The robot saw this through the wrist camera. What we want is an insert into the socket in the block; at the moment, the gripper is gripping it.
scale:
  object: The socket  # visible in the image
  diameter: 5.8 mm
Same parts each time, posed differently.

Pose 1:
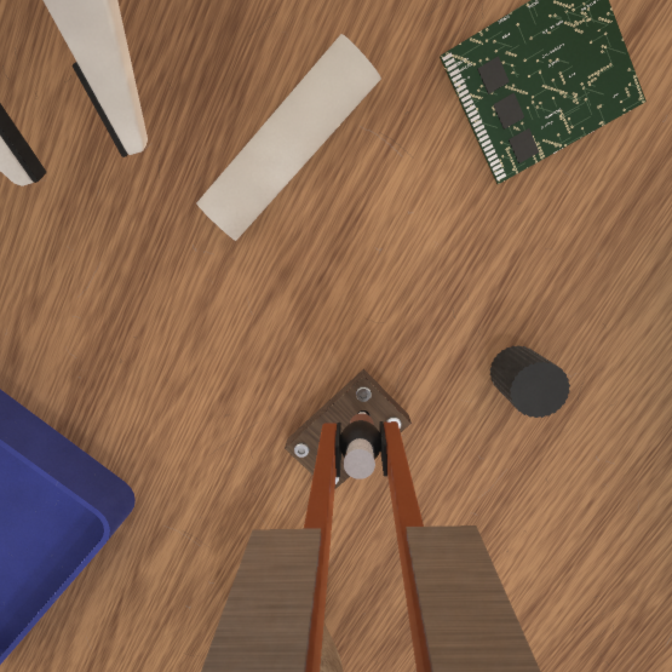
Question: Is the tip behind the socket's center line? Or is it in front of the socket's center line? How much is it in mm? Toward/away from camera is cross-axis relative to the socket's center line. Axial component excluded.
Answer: 1.1 mm in front

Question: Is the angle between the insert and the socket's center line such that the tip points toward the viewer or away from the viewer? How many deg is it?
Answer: 5.1° away

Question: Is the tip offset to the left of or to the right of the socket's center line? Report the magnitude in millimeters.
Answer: 0.6 mm left

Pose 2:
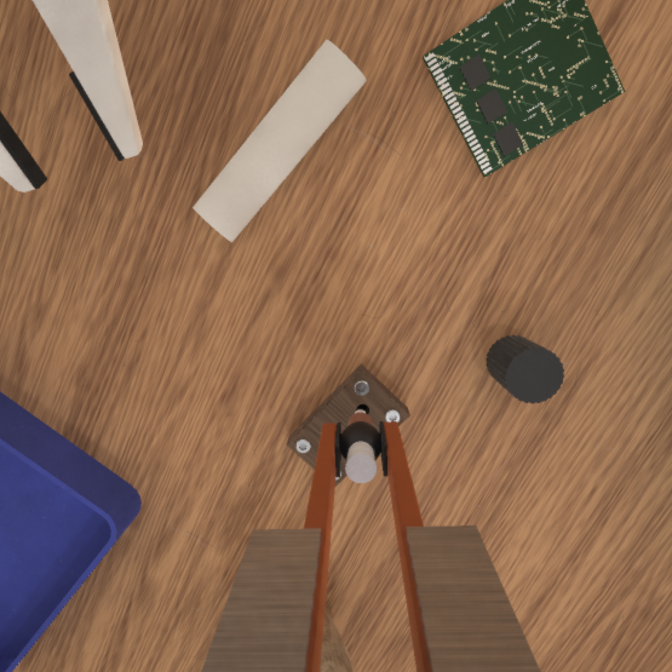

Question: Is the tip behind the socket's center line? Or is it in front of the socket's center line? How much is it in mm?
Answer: 0.4 mm in front

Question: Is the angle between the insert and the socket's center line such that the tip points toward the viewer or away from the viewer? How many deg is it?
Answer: 0.4° away

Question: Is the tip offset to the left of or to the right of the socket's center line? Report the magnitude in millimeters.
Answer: 1.1 mm left

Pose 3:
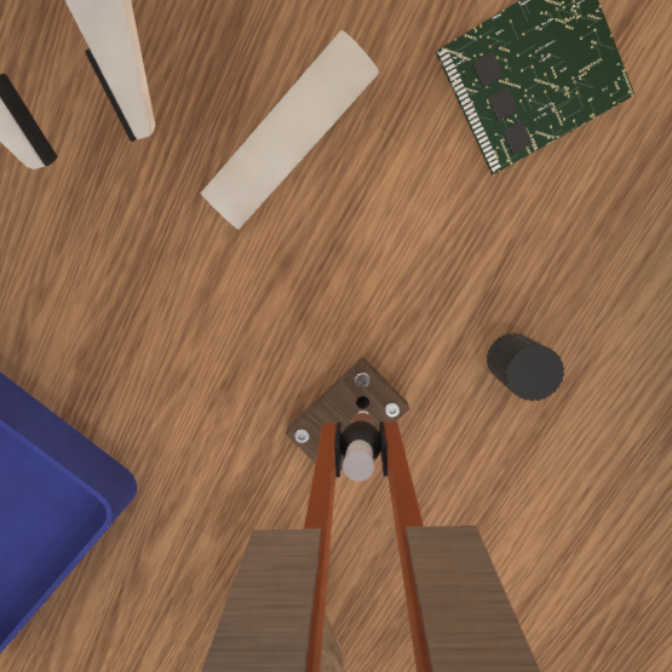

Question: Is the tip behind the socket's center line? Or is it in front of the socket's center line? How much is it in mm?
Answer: 3.2 mm behind

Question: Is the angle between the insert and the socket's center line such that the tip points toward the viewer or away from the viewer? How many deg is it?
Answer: 2.2° away

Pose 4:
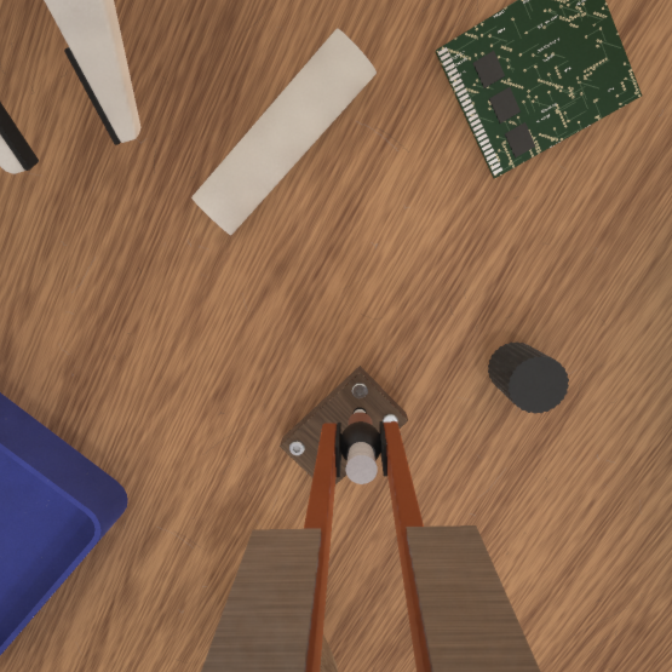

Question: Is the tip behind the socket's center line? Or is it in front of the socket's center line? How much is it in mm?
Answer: 0.0 mm

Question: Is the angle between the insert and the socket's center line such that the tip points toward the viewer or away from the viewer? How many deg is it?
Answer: 0.0°

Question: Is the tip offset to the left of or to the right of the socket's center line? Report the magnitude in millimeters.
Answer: 0.0 mm

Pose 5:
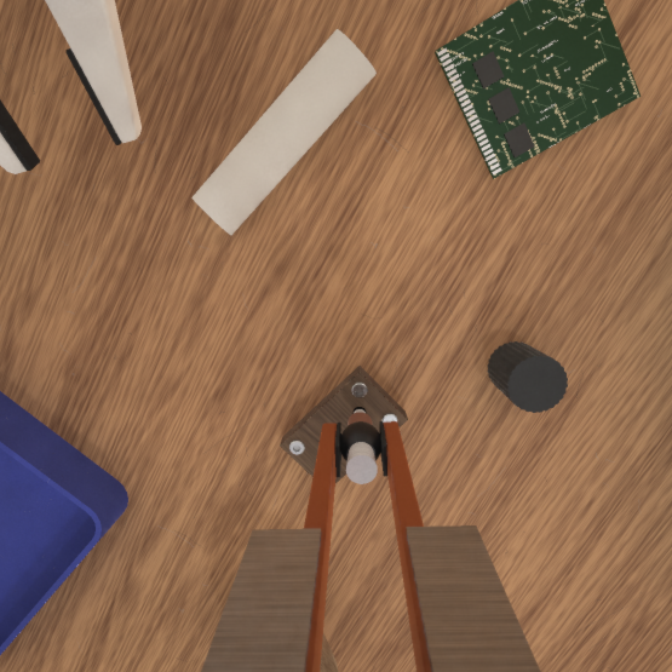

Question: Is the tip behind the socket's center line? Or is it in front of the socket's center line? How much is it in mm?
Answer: 0.0 mm

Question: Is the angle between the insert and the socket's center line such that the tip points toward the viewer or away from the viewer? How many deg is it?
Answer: 0.0°

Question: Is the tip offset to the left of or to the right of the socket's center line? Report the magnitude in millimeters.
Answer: 0.0 mm
